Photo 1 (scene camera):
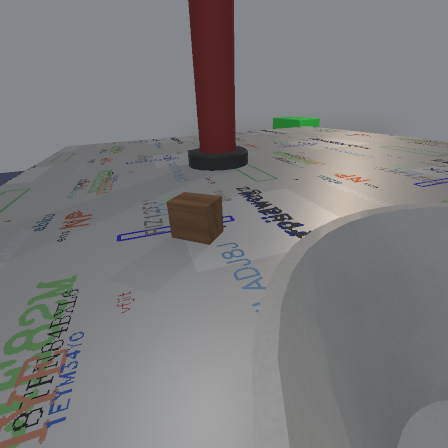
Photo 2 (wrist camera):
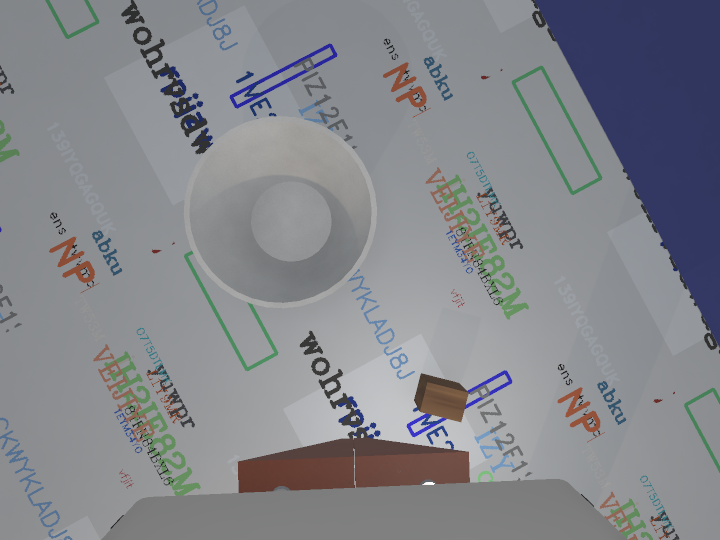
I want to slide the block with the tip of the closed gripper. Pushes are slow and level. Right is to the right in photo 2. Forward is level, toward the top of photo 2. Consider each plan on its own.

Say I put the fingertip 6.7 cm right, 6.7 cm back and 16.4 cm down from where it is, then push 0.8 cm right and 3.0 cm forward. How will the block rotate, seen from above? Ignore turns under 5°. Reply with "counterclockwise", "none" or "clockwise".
counterclockwise

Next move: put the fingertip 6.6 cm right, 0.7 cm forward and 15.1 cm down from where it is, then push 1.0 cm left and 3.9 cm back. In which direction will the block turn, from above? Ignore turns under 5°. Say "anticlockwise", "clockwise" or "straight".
anticlockwise

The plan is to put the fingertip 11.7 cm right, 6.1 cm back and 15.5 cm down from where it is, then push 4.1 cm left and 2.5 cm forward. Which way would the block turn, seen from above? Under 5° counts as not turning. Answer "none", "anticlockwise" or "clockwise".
none

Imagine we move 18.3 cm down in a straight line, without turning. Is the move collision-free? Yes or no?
No
